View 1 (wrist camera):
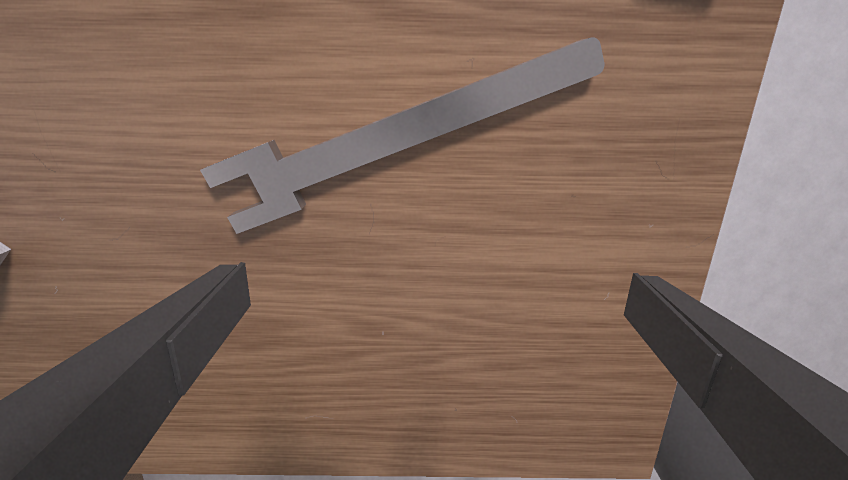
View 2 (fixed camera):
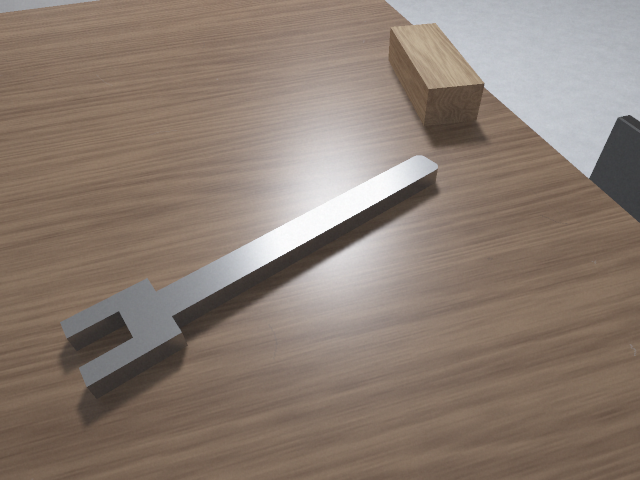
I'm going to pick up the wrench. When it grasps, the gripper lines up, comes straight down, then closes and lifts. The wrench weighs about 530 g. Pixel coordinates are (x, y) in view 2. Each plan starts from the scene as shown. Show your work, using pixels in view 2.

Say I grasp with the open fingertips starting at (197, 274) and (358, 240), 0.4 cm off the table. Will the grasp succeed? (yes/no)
Way in: a finger hits the wrench at (192, 273).
Answer: no

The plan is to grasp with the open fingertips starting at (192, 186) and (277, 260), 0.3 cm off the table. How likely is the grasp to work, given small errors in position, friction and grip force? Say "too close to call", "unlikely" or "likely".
Way in: a finger hits the wrench at (268, 257).
Answer: unlikely

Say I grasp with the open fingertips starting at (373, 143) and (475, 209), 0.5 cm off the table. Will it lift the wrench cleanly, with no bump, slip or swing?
Way in: clear.
The fingers overlap it by 0.7 cm from their tips.
Width at the pads: 1.9 cm
Once gripped, the pads press on it head-on.
Weight: about 530 g
Center of mass: (268, 254), 12.5 cm horizontally from the middle of where it's gripped
That's more twist than the pads can resist.
Answer: No
